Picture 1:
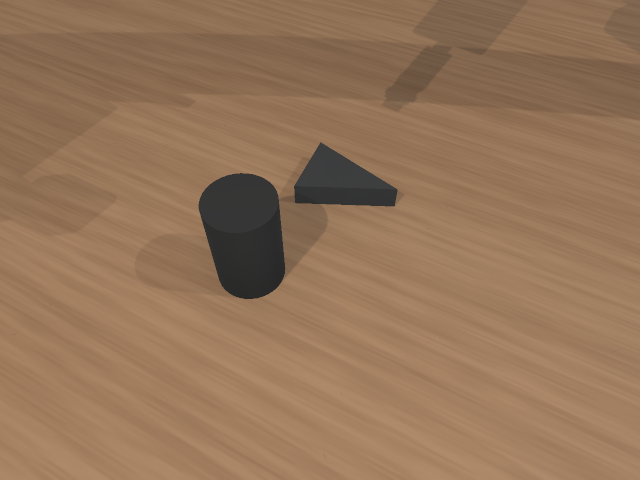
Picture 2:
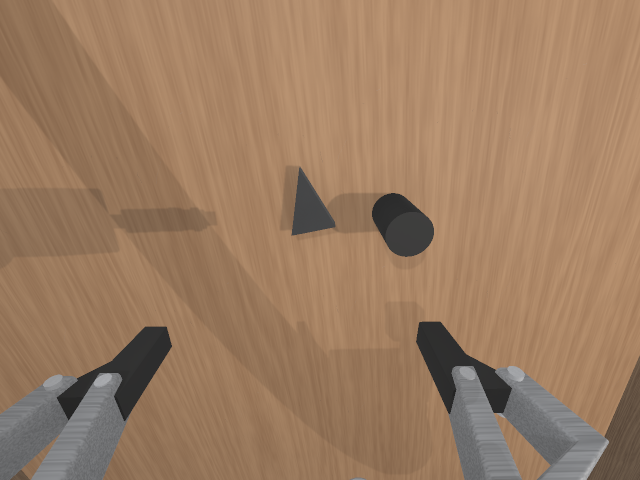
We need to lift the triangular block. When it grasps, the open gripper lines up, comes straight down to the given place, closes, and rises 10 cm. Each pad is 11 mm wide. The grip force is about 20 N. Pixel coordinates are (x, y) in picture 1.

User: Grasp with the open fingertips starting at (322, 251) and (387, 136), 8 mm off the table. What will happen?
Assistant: It's held firmly, and lifts cleanly.
